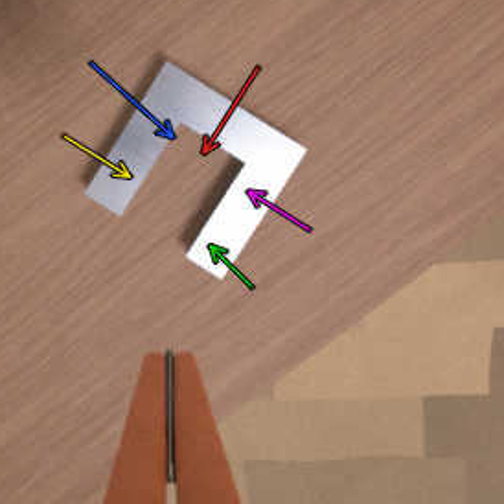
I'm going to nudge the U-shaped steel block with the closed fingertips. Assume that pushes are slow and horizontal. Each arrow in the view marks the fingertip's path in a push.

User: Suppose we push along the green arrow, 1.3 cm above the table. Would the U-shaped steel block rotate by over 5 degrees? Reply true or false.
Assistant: true
